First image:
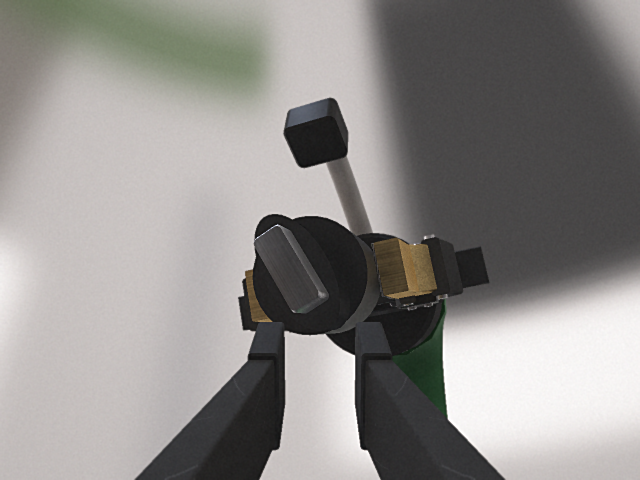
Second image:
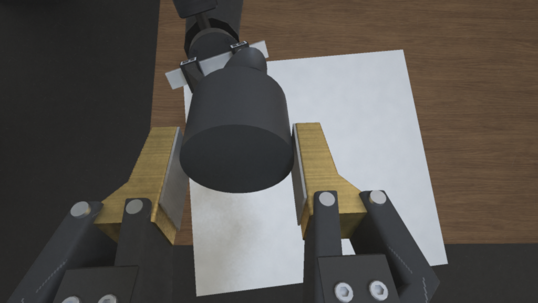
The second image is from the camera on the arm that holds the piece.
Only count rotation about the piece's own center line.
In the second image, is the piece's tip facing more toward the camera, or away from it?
Away
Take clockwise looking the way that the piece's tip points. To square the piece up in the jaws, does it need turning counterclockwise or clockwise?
Counterclockwise
